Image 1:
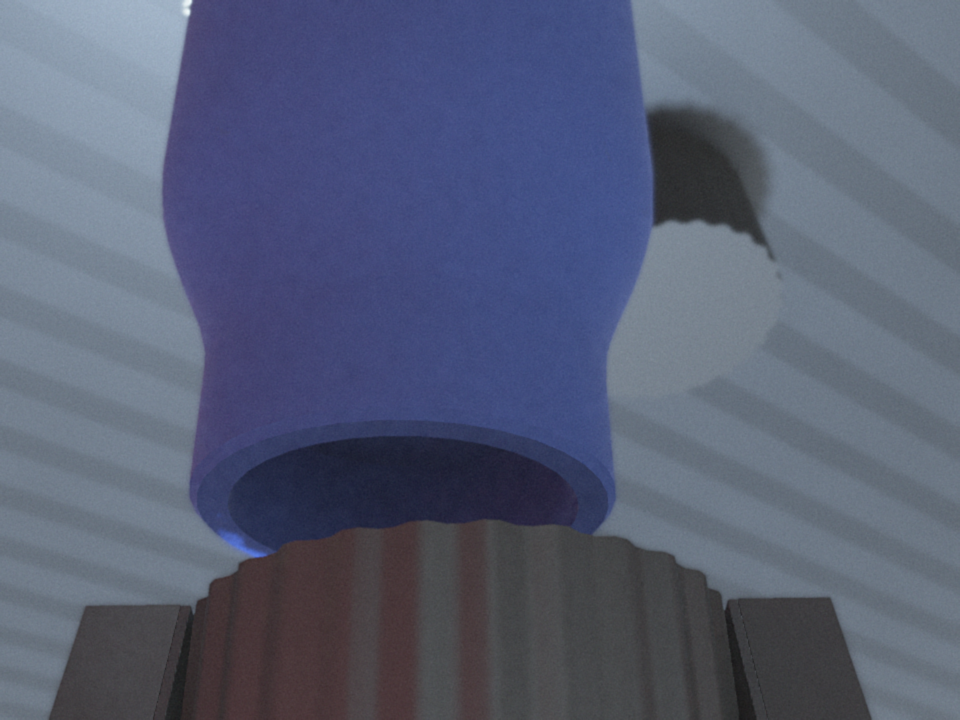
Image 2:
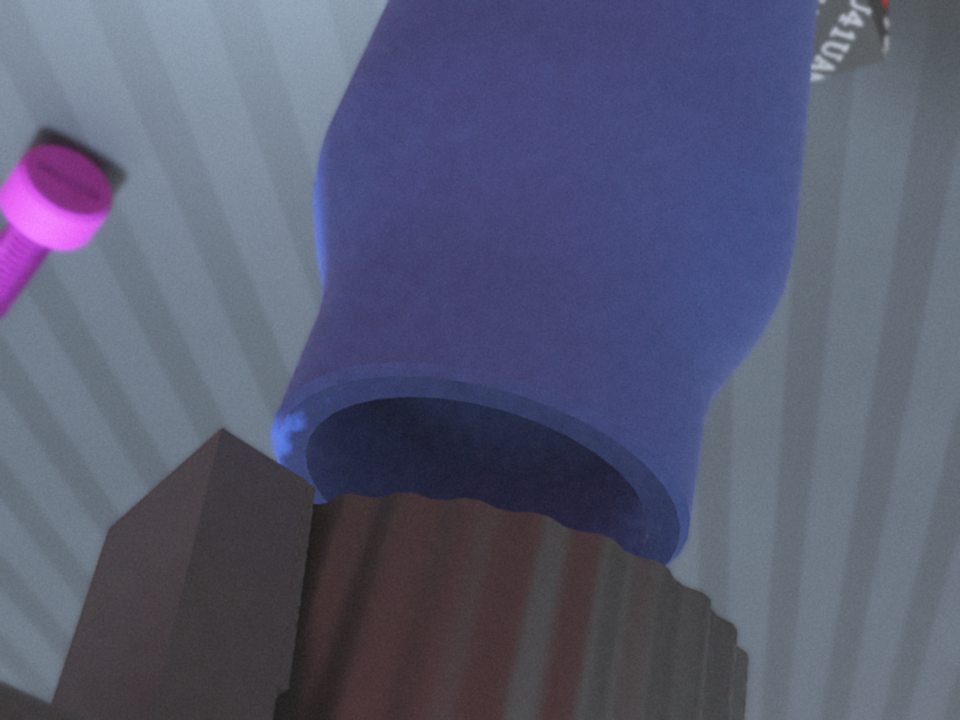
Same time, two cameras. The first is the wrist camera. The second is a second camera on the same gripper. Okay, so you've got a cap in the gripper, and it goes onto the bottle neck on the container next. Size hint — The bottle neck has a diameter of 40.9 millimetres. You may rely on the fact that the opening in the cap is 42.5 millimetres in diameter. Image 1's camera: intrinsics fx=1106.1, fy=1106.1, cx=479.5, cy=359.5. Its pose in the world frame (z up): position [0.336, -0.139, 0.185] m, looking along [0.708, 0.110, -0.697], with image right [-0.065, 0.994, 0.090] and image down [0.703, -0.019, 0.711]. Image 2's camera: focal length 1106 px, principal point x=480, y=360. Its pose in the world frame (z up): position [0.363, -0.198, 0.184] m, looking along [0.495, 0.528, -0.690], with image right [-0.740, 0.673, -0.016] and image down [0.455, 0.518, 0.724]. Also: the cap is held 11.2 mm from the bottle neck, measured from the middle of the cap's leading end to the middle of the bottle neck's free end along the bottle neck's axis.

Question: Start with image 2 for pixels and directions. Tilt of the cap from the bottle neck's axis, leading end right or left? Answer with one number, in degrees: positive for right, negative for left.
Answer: -1

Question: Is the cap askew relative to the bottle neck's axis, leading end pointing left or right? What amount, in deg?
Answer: left, 1°

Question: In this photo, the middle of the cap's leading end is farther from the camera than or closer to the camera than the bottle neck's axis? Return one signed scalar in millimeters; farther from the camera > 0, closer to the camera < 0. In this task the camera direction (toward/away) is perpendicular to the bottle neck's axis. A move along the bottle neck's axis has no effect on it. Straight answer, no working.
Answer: 3.4

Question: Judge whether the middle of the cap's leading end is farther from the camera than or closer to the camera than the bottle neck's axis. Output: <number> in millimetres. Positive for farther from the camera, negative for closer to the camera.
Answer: 3.4

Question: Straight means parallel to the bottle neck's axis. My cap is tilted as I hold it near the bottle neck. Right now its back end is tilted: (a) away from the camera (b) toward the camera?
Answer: b

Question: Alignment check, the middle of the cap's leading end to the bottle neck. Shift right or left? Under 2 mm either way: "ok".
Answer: left

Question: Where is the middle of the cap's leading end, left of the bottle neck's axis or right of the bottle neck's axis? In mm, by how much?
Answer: right, 4.1 mm
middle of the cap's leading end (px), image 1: x=460, y=629
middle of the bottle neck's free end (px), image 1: x=404, y=514
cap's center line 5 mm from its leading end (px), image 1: x=461, y=683
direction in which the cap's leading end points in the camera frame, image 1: [-0.02, -0.84, 0.54]
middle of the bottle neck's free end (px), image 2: x=473, y=501
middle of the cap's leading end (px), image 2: x=483, y=634
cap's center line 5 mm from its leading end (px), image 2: x=472, y=686
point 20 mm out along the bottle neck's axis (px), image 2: x=418, y=702
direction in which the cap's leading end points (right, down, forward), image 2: [0.21, -0.77, 0.60]
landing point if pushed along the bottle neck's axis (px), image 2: x=510, y=528
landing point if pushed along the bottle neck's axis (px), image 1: x=459, y=514

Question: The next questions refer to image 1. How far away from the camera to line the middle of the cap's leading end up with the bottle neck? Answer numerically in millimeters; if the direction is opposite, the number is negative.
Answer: -0.2

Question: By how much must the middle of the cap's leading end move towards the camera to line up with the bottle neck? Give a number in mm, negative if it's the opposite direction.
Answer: 0.2

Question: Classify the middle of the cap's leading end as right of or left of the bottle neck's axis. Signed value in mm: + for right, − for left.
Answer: 5.3

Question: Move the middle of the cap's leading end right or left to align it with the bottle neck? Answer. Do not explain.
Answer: left
